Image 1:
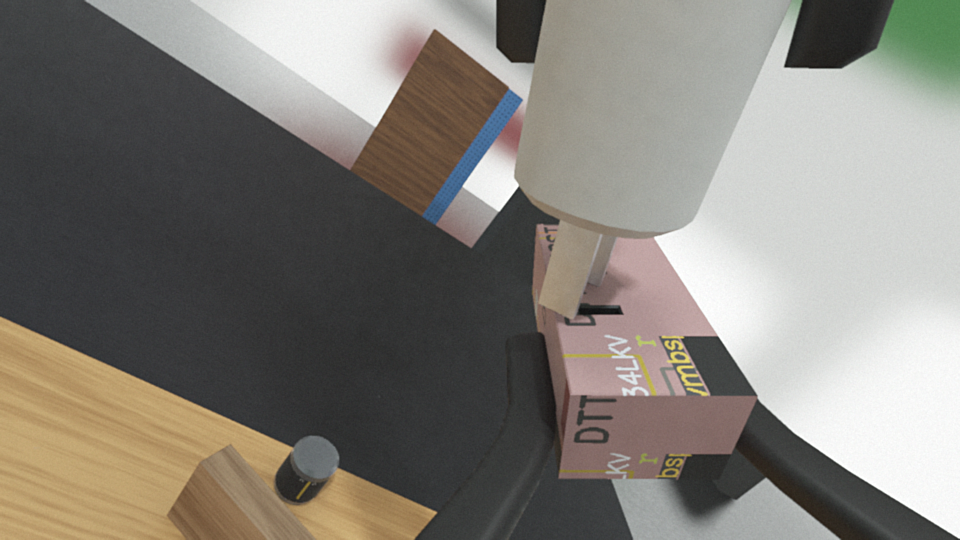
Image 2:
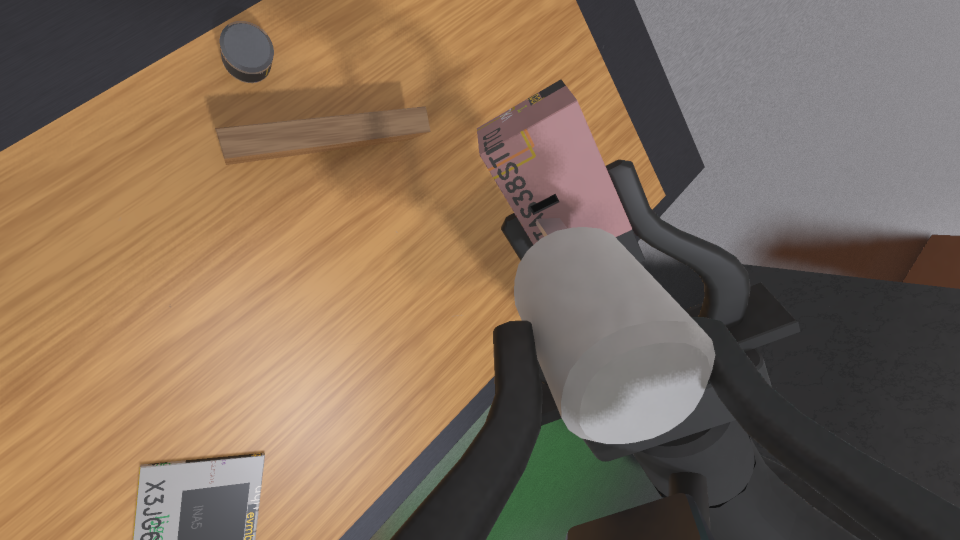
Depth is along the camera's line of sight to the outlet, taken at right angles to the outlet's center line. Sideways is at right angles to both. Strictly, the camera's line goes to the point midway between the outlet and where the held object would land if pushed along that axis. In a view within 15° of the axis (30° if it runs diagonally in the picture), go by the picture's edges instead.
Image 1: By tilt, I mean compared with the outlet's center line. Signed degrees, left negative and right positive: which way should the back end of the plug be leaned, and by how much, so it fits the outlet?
-9°
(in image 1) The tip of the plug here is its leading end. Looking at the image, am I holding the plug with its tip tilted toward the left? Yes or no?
Yes
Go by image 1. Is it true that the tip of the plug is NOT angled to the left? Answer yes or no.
no
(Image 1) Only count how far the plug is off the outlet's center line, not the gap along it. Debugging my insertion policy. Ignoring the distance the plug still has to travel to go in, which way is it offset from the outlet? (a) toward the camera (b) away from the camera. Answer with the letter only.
a
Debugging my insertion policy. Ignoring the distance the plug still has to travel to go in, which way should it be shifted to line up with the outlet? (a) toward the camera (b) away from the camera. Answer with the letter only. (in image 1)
b
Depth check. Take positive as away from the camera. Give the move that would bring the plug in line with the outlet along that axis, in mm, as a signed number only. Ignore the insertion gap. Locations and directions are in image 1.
+4.4
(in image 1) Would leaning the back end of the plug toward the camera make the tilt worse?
No
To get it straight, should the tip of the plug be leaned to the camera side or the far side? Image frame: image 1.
Lean it 3° to the far side.
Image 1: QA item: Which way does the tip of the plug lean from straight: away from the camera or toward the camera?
The tip leans 3° toward the camera.
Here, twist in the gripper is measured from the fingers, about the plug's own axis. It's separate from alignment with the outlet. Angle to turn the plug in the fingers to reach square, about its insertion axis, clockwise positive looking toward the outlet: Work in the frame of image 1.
-3°
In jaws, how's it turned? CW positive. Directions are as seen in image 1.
+3°
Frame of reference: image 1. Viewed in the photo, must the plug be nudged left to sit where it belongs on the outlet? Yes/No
No
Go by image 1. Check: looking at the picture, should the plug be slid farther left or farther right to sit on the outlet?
Farther right
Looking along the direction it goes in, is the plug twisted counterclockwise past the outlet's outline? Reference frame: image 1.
No.
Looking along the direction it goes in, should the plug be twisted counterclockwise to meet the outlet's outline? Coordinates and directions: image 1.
Yes.
